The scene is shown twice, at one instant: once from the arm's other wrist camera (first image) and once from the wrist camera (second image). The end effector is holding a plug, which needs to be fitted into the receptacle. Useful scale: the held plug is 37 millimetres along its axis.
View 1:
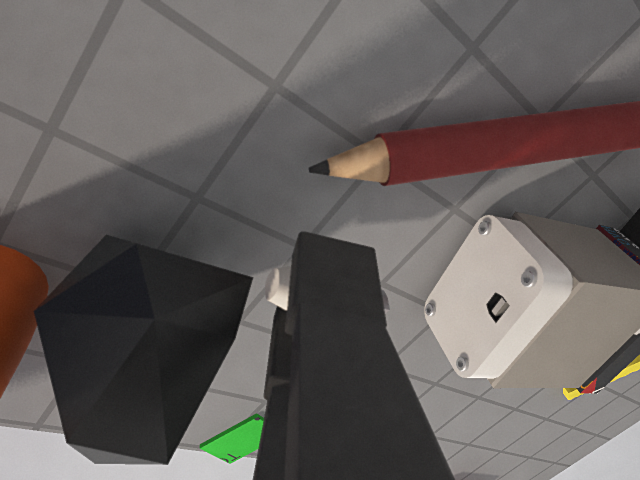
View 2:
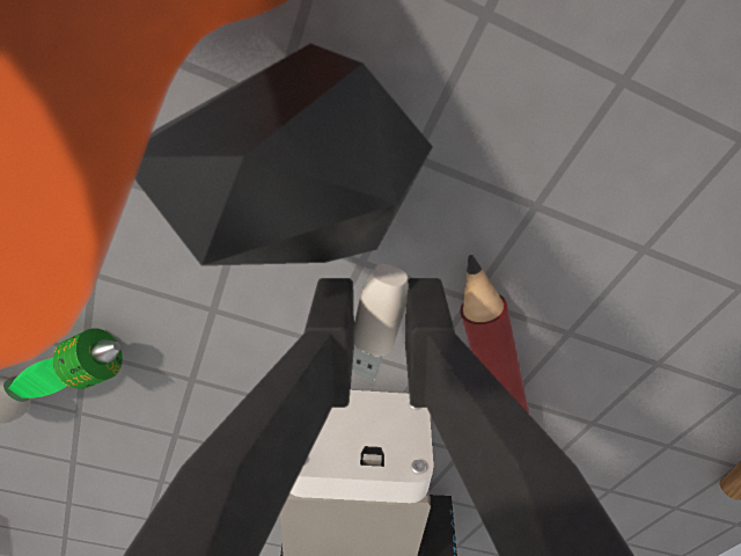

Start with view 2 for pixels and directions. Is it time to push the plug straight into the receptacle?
Not yet. Tilt the plug's rear end 6.4 degrees to the left, pivoting on its leading end. Turn it 19.2 degrees anticlockwise, as seen from its rear end. Shift the plug 5.5 mm to the right and 1.4 mm nearer to the camera. Then guide it straight in.
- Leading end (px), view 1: [380, 304]
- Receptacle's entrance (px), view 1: [496, 306]
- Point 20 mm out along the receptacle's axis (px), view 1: [449, 301]
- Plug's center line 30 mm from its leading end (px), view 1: [293, 288]
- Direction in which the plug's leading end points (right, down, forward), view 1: [0.85, 0.21, 0.48]
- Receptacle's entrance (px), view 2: [372, 456]
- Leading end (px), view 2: [365, 368]
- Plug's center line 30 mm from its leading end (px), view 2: [385, 294]
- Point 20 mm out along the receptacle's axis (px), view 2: [377, 420]
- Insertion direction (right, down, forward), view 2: [-0.08, 0.77, 0.63]
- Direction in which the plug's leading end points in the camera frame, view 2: [-0.19, 0.76, 0.62]
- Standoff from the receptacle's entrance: 42.5 mm
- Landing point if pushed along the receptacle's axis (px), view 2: [357, 450]
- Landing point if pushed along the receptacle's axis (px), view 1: [485, 313]

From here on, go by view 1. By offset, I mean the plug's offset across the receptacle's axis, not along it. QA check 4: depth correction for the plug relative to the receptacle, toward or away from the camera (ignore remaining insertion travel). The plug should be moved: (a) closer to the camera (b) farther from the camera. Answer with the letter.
a

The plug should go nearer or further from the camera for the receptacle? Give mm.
Nearer, 5.0 mm.
